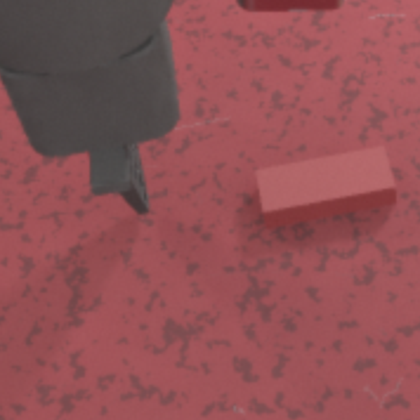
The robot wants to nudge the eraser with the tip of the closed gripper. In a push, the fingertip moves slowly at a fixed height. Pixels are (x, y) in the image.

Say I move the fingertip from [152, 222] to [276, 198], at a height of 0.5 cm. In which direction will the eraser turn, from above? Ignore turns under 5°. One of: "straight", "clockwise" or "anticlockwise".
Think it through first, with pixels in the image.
In the image, it goes mostly right.
The center of mass is at [325, 186].
The push's line passes through the center of mass.
Pushing right, through the center of mass, slides it with almost no turn.
Answer: straight
